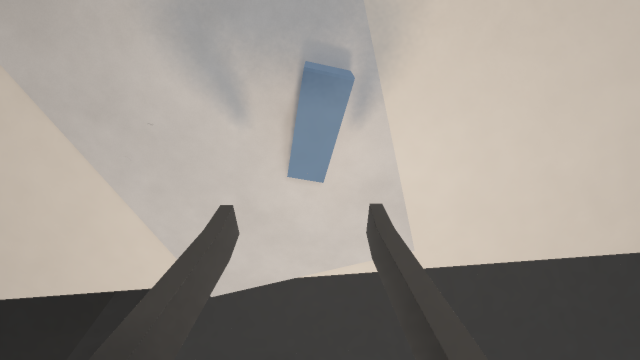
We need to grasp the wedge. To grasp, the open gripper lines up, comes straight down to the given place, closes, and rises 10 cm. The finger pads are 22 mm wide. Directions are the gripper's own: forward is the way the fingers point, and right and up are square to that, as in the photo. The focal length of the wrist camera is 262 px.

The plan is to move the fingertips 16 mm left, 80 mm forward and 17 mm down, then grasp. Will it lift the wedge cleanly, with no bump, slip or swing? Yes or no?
No

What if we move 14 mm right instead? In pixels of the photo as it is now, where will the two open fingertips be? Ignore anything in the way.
[261, 219] and [392, 218]
